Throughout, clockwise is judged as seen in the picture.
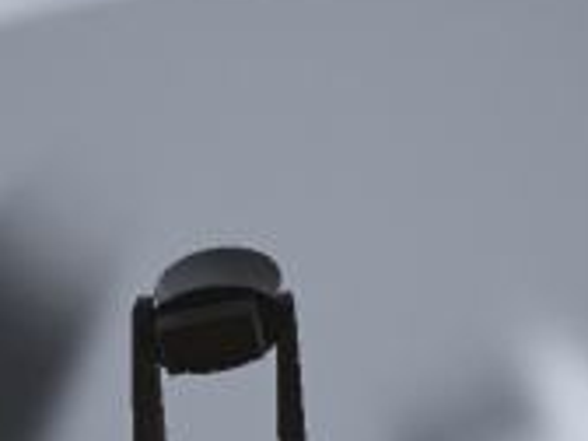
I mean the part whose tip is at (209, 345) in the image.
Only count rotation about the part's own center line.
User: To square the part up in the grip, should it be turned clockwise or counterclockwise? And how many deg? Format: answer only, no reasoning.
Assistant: clockwise, 10 degrees

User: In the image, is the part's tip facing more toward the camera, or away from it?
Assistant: toward
